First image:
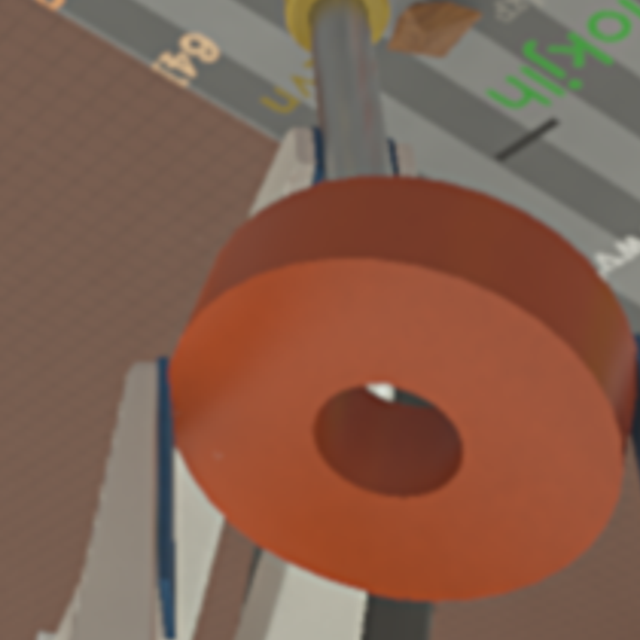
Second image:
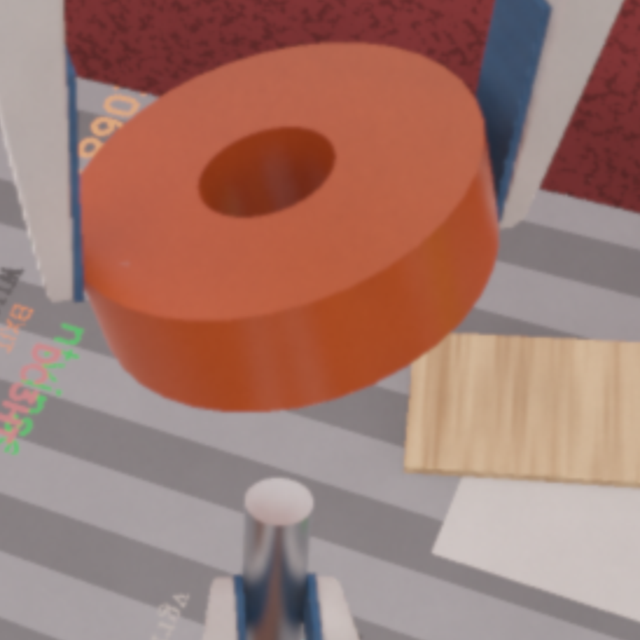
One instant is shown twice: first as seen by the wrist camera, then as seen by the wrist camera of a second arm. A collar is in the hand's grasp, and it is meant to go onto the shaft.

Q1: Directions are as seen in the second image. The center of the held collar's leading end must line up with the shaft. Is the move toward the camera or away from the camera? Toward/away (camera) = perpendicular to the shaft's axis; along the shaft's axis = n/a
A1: toward
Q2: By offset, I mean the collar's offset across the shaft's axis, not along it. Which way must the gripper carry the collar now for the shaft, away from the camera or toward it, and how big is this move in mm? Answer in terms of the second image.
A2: Toward the camera, 7 mm.
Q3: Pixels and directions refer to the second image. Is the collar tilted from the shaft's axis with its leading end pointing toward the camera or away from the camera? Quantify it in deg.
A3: away, 6 degrees
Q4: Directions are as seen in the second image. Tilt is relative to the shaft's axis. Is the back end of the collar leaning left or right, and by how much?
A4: Left, 15°
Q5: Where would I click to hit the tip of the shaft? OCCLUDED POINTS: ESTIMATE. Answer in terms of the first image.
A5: [366, 240]
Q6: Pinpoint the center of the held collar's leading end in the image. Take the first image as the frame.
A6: [414, 352]
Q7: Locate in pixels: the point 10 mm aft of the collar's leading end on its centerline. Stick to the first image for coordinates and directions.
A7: [391, 430]
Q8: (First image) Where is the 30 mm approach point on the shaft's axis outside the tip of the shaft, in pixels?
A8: [392, 449]
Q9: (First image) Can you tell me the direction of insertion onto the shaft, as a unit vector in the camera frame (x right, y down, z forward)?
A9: [-0.02, -0.65, 0.76]
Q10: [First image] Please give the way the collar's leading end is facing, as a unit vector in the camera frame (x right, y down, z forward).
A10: [0.27, -0.64, 0.72]
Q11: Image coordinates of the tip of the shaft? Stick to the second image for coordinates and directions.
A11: [278, 501]
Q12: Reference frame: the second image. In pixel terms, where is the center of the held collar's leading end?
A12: [293, 268]
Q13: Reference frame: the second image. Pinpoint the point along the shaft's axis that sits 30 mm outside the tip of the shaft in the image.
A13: [293, 259]
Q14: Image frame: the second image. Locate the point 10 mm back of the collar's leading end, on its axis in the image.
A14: [269, 184]
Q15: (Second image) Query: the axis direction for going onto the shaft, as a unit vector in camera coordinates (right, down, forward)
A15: [0.03, 0.71, 0.71]
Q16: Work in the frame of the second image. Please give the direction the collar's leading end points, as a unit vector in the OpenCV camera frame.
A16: [0.30, 0.62, 0.72]
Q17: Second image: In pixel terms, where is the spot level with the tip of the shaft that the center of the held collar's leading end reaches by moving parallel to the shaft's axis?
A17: [282, 459]
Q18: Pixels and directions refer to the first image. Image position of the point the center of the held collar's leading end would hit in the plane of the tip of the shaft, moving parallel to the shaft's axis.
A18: [390, 188]
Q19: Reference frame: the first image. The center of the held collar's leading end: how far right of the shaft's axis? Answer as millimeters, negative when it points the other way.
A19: 3
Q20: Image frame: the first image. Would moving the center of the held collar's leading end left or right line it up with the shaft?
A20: left
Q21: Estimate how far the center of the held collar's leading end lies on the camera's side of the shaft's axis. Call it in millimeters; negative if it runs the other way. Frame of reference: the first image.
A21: 6
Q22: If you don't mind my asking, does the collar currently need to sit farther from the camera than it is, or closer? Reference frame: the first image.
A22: farther
